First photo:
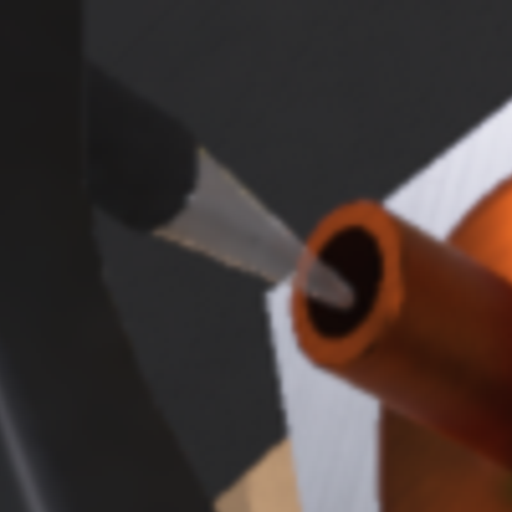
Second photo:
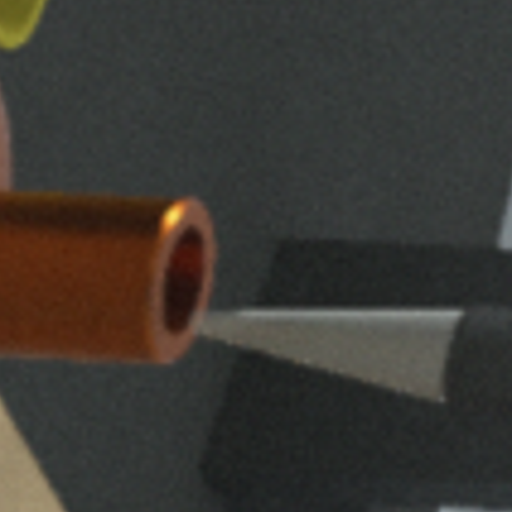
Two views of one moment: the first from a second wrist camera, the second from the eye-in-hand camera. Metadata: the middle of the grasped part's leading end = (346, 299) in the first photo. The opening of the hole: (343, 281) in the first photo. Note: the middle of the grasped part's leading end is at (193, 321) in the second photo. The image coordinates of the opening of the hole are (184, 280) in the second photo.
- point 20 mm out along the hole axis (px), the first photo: (165, 181)
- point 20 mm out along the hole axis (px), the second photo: (417, 291)
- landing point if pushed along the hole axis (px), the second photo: (173, 320)
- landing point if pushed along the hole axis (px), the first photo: (361, 307)
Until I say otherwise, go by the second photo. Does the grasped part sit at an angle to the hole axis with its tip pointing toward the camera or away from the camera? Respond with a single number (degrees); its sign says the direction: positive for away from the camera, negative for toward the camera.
-3.2
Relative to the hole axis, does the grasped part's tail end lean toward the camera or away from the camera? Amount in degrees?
away, 3.2°
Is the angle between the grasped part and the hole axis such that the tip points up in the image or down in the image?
up
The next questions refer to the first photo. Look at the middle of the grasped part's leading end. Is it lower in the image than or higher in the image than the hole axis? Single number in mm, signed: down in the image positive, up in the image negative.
1.1
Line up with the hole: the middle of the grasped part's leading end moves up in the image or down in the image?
up
